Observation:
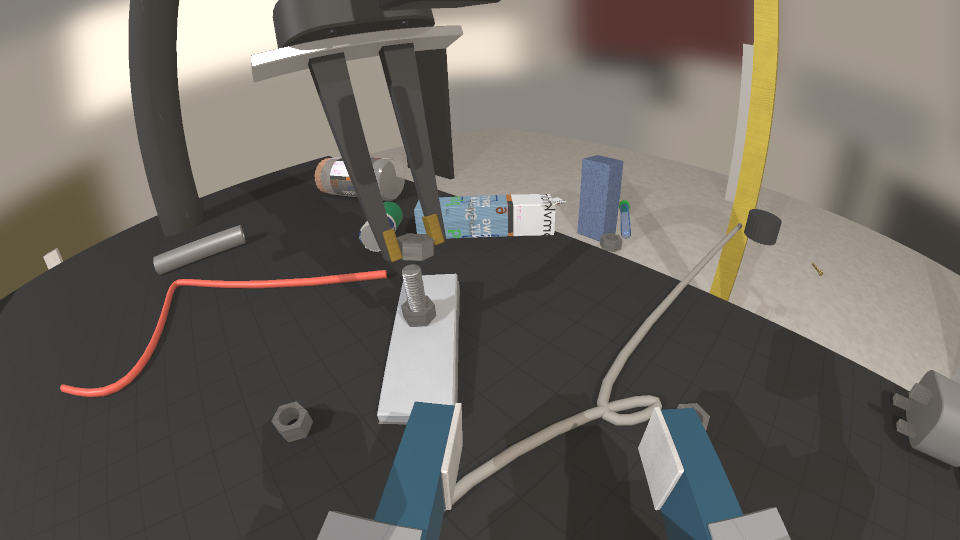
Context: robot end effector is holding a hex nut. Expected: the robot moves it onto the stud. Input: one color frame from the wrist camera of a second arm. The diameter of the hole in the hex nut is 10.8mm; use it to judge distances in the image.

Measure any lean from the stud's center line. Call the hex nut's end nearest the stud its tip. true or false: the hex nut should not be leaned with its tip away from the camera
false

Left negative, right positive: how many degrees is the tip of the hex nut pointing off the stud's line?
-8°

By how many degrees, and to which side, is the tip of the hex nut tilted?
8° to the left

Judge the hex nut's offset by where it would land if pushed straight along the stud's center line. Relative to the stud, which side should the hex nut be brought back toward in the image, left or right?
Left
